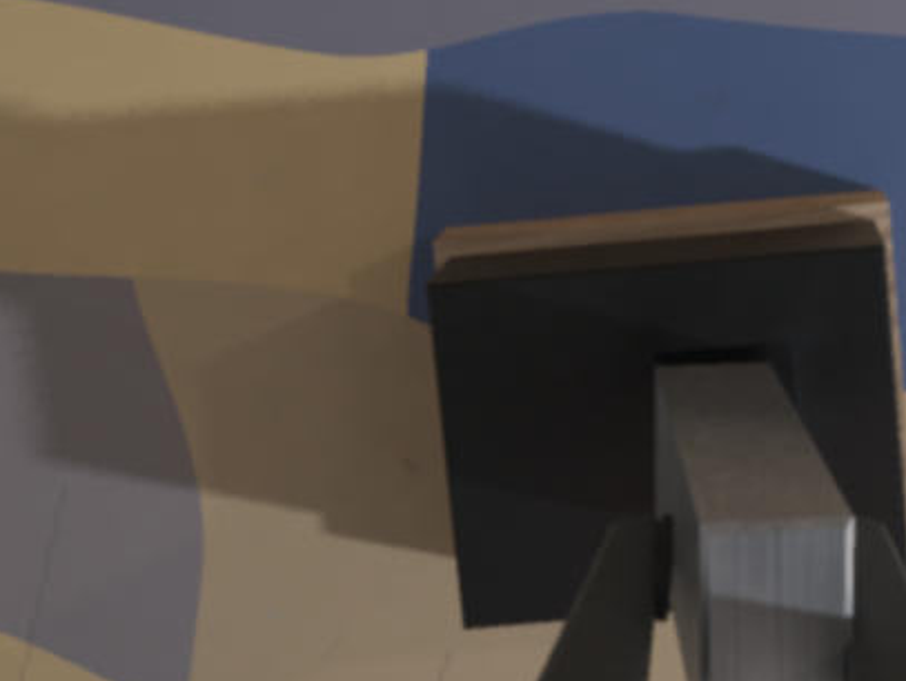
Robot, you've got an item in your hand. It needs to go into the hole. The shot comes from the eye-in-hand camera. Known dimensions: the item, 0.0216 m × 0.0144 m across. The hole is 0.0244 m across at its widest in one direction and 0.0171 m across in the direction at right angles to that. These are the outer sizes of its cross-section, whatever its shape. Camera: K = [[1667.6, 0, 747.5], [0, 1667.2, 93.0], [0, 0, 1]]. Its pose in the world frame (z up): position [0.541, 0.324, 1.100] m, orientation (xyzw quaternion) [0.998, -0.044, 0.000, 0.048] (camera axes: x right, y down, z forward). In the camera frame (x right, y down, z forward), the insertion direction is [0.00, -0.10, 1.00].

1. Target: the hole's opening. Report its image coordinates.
[730, 440]

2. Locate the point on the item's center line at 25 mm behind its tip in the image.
[736, 516]

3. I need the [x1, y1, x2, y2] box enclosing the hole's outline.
[654, 341, 805, 538]

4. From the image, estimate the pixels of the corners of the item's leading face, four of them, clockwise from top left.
[661, 371], [761, 367], [761, 520], [662, 525]

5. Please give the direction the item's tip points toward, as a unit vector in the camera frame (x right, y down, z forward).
[-0.13, -0.10, 0.99]

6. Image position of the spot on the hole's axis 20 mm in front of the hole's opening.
[729, 493]

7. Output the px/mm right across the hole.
7.9

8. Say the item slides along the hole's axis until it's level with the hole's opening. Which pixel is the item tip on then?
[712, 441]

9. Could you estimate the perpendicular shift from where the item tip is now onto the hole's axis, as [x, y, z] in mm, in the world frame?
[2.3, 0.0, 0.0]

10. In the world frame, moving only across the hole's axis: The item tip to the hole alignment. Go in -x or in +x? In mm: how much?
2.3 mm +x

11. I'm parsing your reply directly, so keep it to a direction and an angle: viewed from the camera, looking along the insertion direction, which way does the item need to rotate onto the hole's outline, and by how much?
counterclockwise 5°

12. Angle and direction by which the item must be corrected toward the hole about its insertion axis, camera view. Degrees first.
5° counterclockwise

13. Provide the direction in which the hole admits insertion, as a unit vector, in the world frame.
[0.00, 0.00, -1.00]

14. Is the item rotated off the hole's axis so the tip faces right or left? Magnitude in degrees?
7 deg left

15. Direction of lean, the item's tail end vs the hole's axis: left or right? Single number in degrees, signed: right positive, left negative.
7
